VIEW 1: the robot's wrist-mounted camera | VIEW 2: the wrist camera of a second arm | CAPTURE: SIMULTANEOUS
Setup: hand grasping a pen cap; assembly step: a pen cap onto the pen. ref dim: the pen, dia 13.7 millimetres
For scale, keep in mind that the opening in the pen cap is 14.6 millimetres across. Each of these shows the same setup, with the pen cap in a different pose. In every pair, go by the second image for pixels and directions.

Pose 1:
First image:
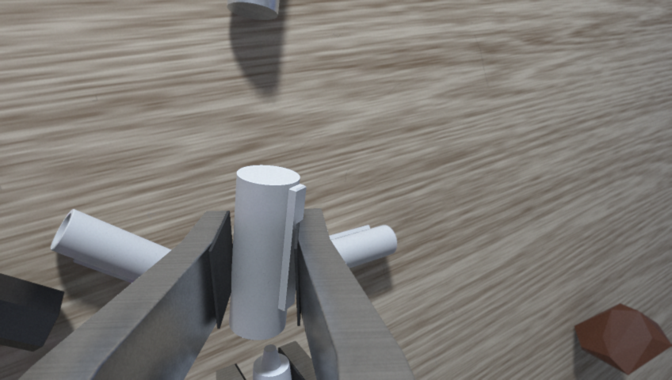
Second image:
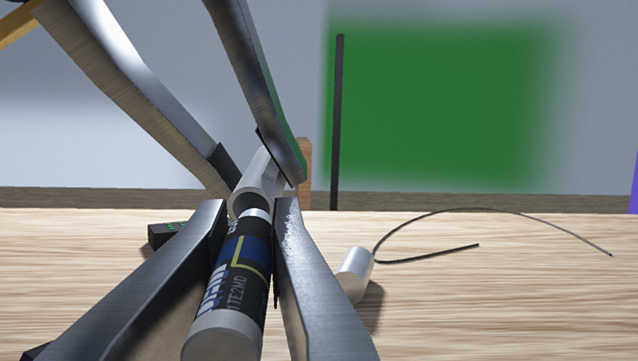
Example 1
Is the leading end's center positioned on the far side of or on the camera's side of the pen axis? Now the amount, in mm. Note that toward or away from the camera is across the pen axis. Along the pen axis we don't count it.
Far side, 2.1 mm

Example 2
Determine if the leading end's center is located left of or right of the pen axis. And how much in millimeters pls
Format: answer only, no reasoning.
Left, 2.9 mm

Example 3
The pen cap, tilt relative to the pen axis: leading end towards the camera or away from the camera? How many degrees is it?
Away, 6°
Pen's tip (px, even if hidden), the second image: (257,217)
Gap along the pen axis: 10.5 mm

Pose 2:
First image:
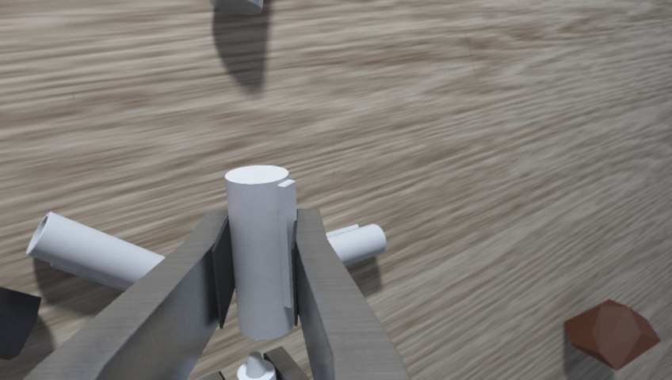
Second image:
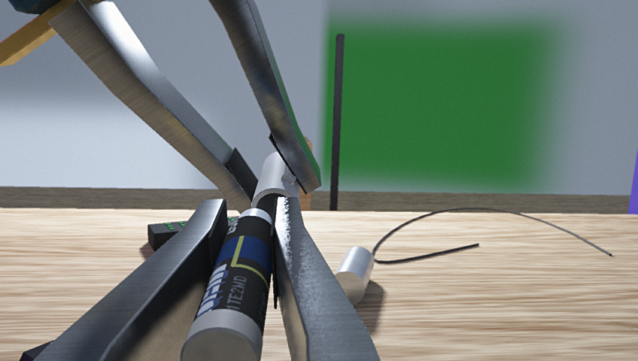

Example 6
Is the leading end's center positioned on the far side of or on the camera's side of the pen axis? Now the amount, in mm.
Far side, 0.1 mm

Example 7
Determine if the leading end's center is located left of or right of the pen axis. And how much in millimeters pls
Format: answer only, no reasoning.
Right, 5.9 mm

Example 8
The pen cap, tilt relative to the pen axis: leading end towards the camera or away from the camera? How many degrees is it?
0°
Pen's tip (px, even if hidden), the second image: (257,217)
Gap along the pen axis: 9.1 mm

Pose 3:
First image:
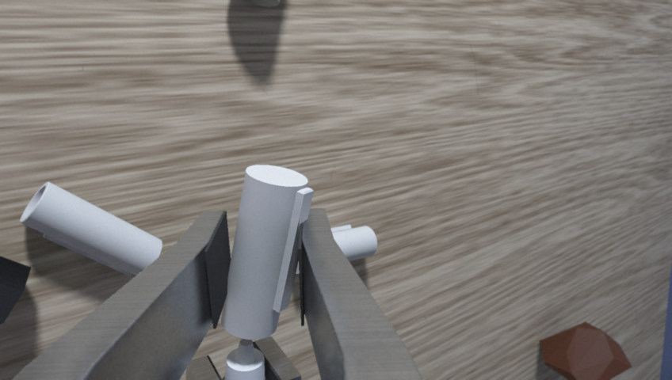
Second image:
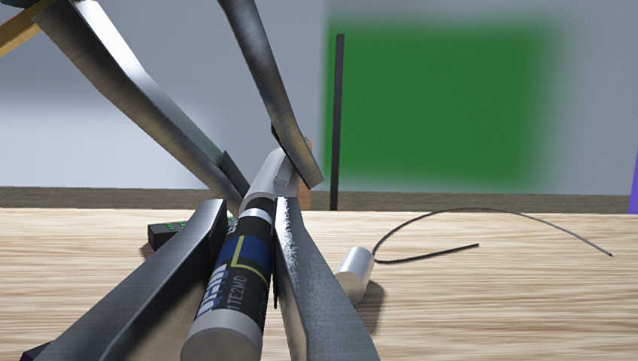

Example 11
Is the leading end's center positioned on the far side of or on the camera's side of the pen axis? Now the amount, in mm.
Far side, 1.1 mm

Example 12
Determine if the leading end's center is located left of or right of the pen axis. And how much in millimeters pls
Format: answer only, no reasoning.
Right, 2.0 mm

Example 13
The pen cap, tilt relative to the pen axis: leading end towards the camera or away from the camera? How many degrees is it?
Away, 5°
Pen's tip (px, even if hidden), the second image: (257,217)
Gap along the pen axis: 5.9 mm

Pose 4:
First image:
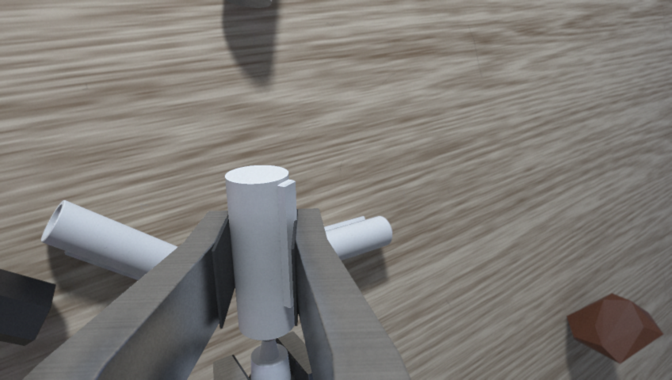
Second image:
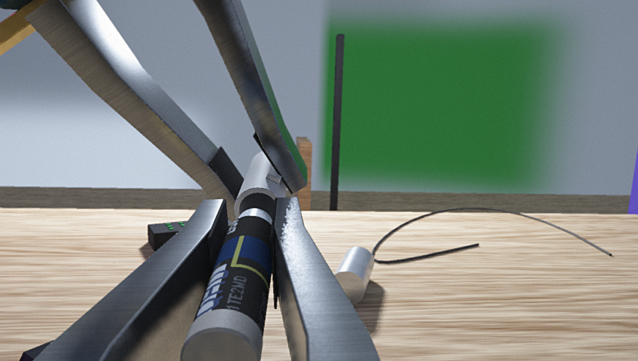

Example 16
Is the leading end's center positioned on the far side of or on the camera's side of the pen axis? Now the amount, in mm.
0.0 mm

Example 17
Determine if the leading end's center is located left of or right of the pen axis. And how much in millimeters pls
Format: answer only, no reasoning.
0.0 mm

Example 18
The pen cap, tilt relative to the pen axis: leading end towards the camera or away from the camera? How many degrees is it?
0°
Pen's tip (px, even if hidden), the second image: (257,217)
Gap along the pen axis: 5.8 mm

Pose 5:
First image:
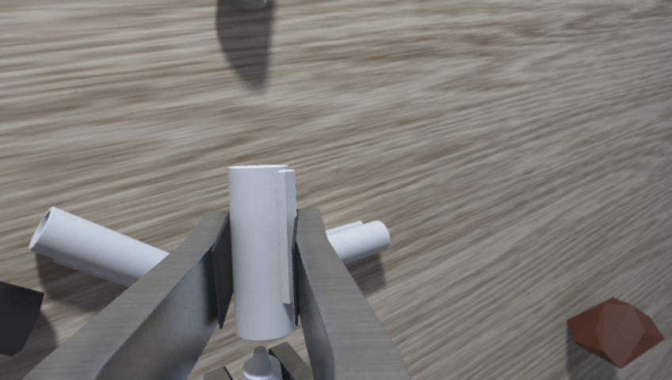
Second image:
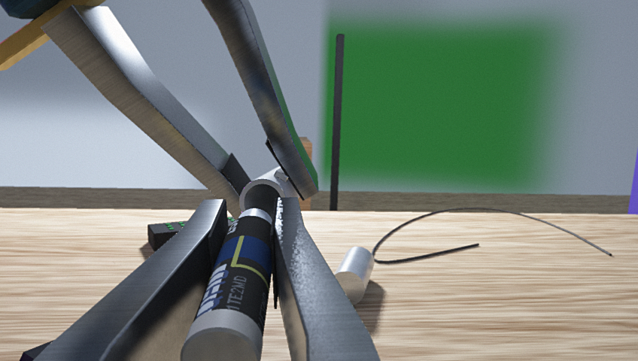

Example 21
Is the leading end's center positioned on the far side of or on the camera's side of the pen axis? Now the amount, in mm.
Camera's side, 2.3 mm

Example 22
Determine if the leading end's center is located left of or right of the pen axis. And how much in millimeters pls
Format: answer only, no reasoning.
Right, 0.8 mm

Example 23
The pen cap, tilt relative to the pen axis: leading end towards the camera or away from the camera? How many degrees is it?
Towards, 10°
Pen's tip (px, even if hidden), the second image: (257,217)
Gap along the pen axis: 8.5 mm

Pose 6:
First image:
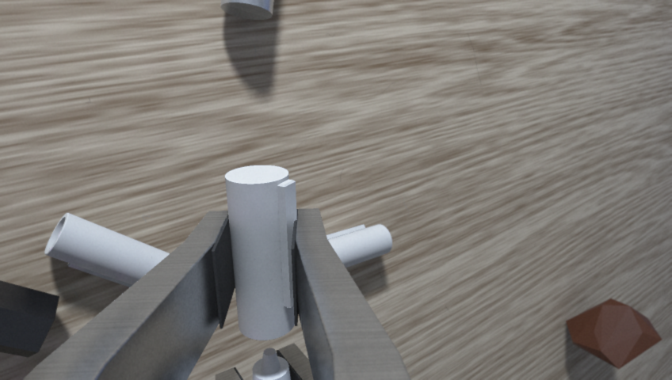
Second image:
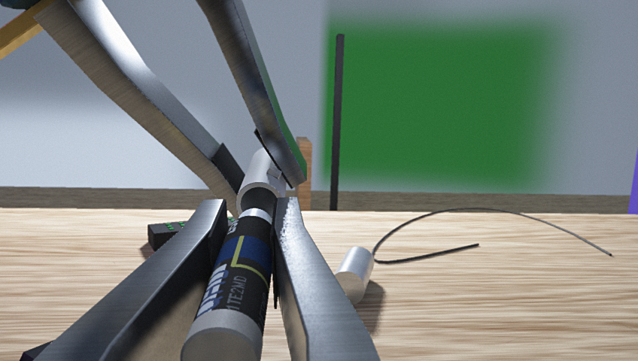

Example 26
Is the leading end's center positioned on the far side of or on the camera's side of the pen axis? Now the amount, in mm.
Camera's side, 0.1 mm

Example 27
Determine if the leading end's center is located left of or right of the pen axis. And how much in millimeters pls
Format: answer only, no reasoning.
Left, 0.3 mm

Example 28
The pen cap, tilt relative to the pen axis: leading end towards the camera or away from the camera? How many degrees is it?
0°
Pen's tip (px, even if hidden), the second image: (257,217)
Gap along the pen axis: 11.4 mm
